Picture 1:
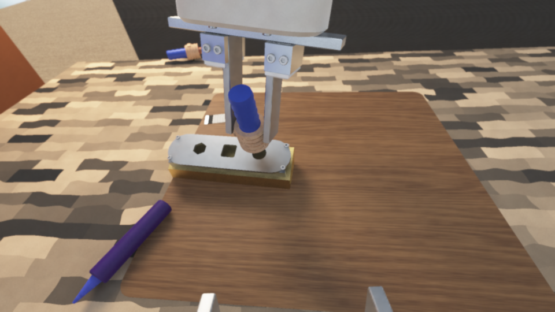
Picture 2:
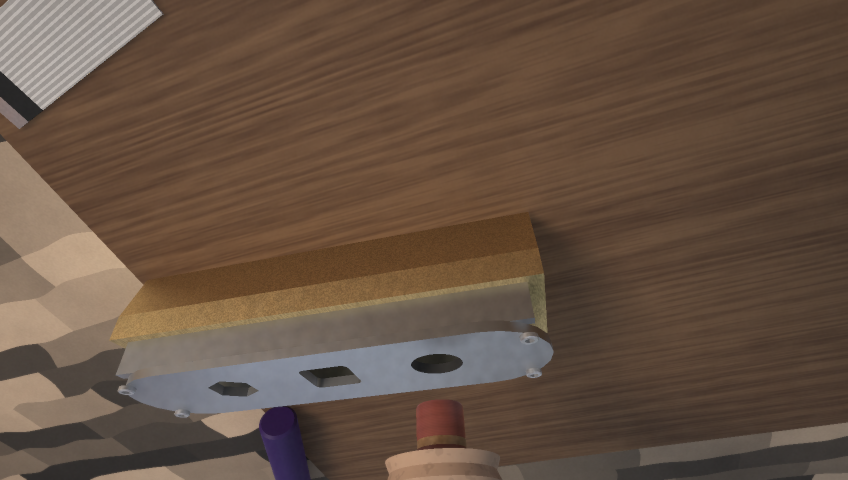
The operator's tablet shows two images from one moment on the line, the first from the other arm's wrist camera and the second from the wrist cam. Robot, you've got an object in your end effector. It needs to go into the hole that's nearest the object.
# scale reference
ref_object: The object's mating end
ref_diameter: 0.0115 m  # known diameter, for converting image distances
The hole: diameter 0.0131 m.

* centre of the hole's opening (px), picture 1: (259, 153)
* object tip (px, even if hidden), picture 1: (257, 147)
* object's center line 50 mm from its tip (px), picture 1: (245, 111)
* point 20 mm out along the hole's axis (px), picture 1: (255, 141)
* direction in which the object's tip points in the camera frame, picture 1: [0.09, 0.49, 0.86]
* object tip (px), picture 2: (439, 406)
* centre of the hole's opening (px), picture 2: (436, 364)
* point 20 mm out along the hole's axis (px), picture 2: (441, 447)
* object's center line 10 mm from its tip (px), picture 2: (441, 450)
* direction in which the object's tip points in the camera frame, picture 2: [-0.03, -0.80, 0.60]
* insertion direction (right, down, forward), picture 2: [-0.03, -0.80, 0.60]
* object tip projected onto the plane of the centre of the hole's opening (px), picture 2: (437, 364)
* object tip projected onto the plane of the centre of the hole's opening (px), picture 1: (259, 153)
